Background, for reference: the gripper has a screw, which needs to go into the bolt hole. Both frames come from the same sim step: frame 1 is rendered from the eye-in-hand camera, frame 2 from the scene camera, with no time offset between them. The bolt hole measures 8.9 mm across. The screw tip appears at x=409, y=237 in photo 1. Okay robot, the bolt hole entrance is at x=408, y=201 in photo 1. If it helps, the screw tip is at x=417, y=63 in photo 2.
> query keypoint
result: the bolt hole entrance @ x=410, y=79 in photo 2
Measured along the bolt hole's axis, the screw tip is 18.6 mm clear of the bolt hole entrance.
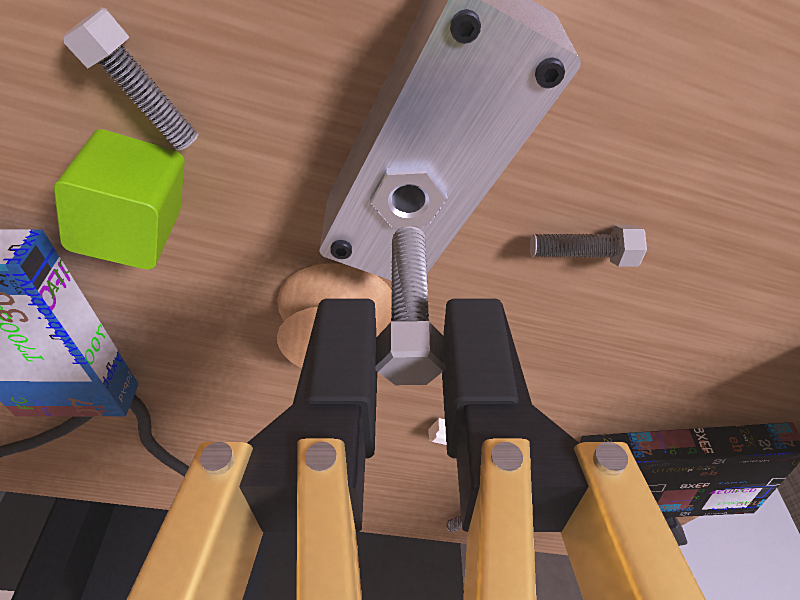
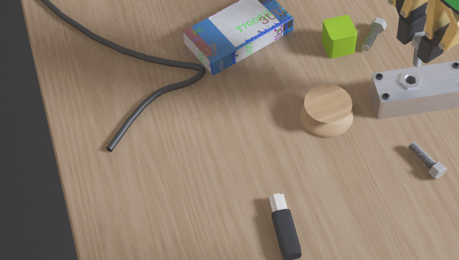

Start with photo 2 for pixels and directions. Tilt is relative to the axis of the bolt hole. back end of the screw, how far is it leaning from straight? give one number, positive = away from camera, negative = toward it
-4.9°
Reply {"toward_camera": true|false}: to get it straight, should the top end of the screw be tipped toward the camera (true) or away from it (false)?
{"toward_camera": false}
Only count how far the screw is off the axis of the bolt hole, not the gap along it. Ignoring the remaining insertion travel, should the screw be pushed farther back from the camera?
No.
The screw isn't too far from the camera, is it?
Yes, it is.
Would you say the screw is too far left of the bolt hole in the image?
No
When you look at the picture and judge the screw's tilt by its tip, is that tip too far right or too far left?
The tip is too far right.
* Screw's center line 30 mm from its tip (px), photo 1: x=410, y=348
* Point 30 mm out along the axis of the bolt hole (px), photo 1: x=410, y=283
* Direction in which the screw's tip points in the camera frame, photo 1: [0.00, -0.80, 0.60]
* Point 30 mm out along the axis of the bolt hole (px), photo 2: x=416, y=56
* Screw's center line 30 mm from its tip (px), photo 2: x=420, y=41
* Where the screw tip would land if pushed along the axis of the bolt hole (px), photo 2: x=413, y=77
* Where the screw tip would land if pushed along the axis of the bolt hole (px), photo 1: x=408, y=190
